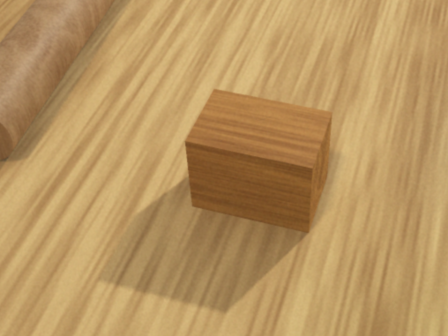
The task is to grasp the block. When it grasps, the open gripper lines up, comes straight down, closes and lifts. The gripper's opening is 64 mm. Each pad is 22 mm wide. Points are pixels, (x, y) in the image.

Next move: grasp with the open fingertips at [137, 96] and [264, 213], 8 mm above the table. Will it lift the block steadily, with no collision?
No
